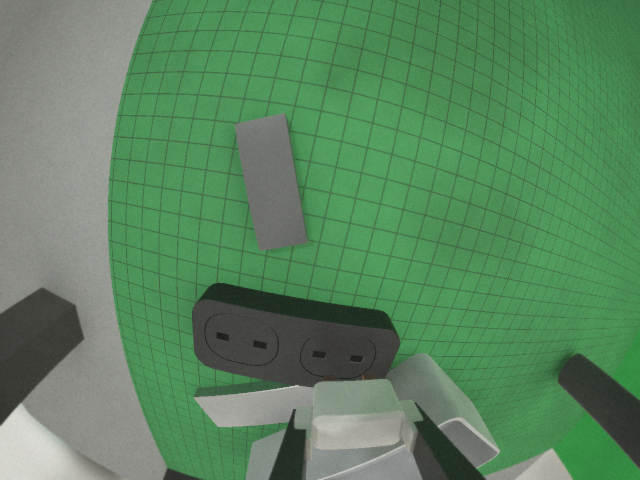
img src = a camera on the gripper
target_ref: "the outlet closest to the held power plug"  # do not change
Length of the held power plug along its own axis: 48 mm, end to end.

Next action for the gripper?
Tilt the held power plug's back end 13 degrees farther from the camera, pivoting on its leading end. Twist it 11 degrees clockwise, as seen from its back end. Move the held power plug 4.1 mm left and 7.9 mm closer to the camera. Then guide it straight in.
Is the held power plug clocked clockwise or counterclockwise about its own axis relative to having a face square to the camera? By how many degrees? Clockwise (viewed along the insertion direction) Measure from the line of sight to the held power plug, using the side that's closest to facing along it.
clockwise, 10 degrees
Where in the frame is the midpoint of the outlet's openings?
(338, 357)
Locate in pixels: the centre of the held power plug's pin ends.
(348, 376)
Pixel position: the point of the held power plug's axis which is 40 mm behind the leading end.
(357, 422)
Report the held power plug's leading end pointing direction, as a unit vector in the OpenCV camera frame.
[0.00, -0.04, 1.00]
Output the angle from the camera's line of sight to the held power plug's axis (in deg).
33 degrees
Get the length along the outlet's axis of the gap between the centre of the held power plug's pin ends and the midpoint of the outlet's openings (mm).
9.4 mm
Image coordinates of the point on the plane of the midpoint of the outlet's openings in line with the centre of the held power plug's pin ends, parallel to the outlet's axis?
(346, 366)
